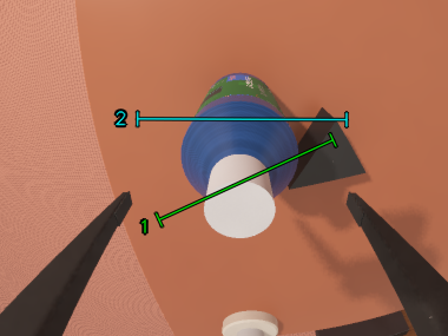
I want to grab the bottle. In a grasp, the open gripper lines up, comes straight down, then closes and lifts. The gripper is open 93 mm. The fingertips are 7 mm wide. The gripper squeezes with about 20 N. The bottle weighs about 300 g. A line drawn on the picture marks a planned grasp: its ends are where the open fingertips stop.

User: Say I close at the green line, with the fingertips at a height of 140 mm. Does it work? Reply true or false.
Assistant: true
